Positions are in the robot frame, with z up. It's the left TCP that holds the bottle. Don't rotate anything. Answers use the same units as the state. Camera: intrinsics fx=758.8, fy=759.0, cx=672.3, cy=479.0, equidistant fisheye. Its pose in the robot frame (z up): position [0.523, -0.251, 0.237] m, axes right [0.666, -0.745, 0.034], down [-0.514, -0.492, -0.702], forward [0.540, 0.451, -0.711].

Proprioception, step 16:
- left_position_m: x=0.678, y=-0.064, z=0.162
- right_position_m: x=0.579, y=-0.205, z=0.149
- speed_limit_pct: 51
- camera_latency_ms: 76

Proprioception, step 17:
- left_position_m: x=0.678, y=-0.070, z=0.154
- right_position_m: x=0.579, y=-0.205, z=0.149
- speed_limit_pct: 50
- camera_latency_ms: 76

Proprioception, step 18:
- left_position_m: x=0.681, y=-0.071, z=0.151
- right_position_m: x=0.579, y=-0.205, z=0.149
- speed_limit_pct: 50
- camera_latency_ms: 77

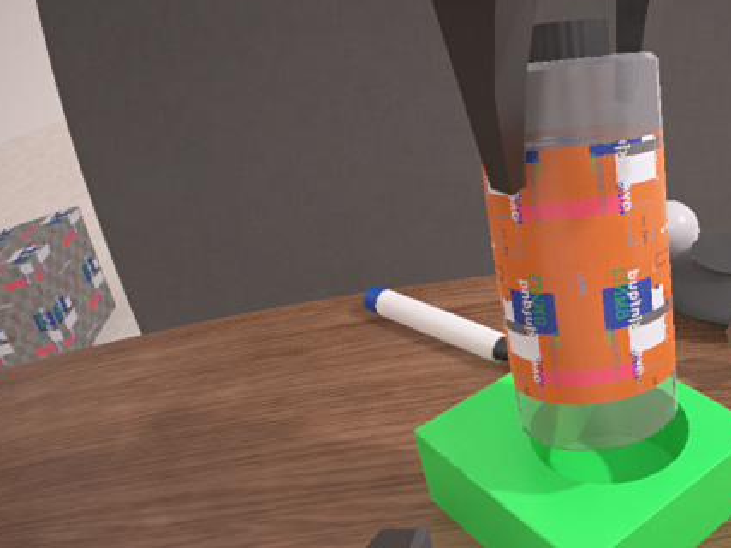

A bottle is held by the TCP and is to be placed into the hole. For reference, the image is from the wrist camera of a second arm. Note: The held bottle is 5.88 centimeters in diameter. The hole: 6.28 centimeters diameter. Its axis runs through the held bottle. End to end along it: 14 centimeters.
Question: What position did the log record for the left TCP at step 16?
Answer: x=0.678, y=-0.064, z=0.162
